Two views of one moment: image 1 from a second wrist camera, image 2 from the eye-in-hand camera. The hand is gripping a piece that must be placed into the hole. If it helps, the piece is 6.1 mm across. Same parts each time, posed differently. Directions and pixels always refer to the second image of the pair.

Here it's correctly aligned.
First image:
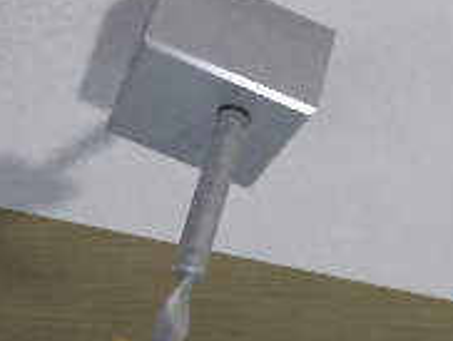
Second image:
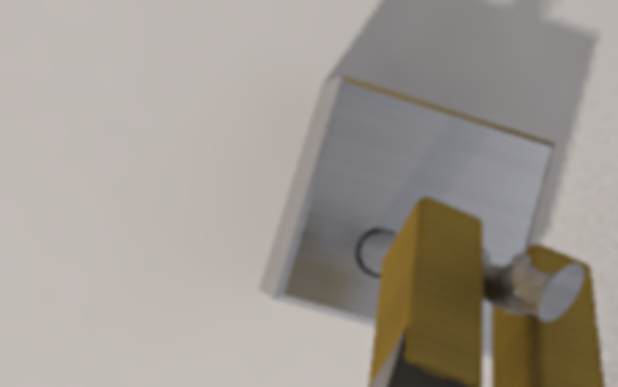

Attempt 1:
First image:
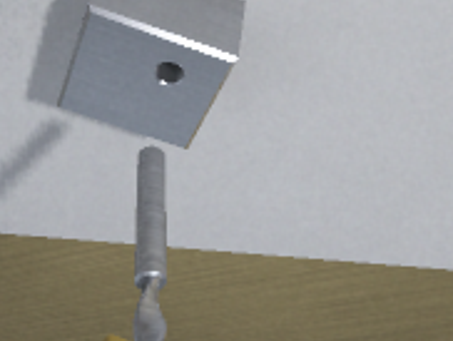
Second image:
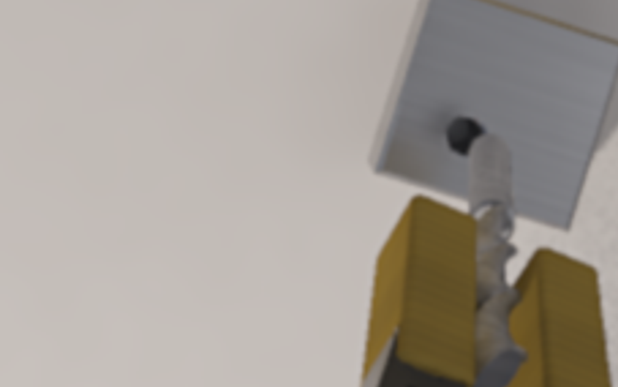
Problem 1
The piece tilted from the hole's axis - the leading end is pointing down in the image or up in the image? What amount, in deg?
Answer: 8° up
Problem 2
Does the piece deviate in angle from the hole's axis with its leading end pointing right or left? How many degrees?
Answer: 8° right
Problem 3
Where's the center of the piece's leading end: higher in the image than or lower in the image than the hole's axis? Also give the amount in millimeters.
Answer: 0.0 mm
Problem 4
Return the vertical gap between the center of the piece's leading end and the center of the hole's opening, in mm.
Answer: 25.9
